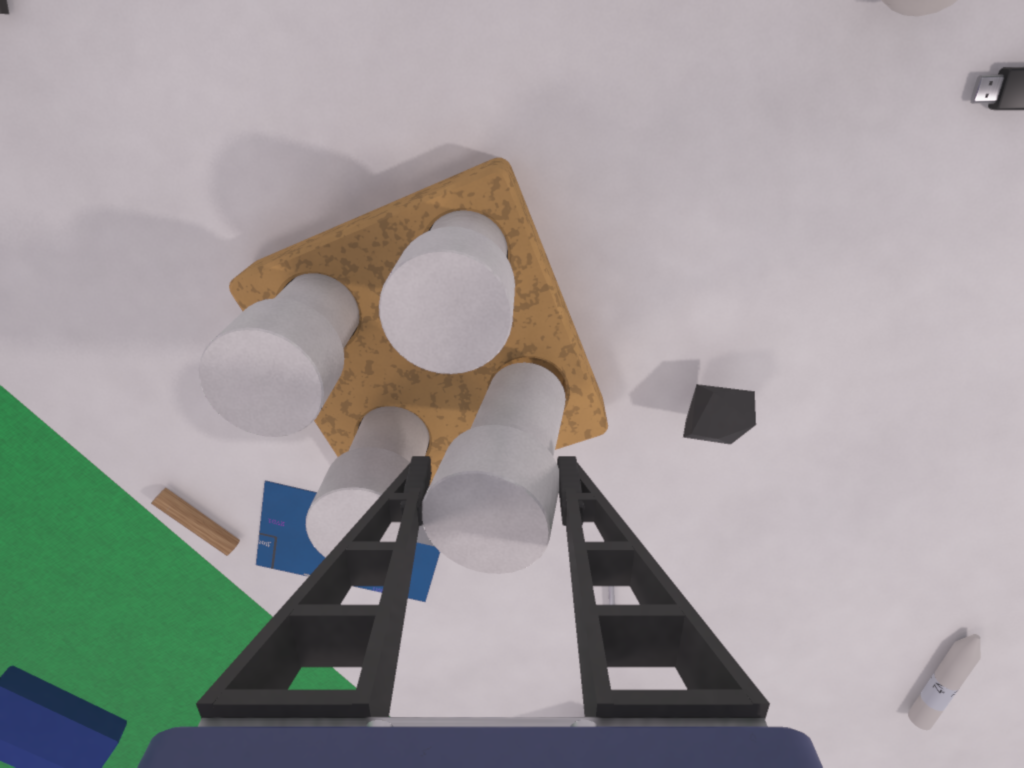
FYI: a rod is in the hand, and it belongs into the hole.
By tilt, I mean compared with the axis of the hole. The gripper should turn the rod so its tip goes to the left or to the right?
So the tip goes to the left.

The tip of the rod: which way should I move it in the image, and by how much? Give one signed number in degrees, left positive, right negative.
9°

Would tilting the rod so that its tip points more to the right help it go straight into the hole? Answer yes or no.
no

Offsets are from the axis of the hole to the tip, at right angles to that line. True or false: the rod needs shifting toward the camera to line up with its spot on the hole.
False

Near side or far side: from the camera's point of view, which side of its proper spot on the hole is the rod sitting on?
Near side

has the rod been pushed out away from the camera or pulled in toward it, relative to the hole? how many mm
pulled in toward the camera, 4.1 mm
